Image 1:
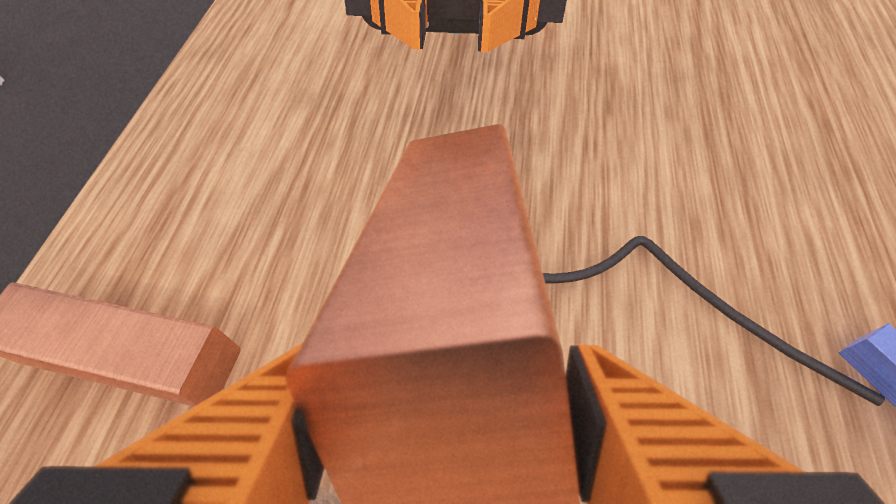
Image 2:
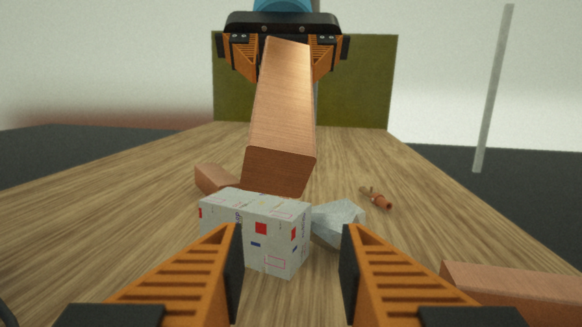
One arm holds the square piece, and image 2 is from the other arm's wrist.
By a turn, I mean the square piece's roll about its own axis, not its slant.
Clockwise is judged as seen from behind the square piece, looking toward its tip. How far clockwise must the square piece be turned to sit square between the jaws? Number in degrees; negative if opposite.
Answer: +12

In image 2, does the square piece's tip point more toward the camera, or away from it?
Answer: toward
